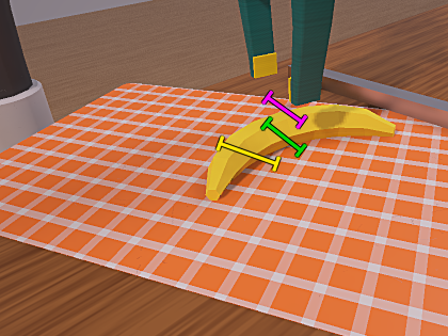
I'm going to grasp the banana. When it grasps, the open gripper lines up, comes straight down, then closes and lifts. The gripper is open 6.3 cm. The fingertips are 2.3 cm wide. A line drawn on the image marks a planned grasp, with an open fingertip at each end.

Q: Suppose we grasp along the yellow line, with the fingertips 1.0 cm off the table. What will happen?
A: It's held firmly, and lifts cleanly.
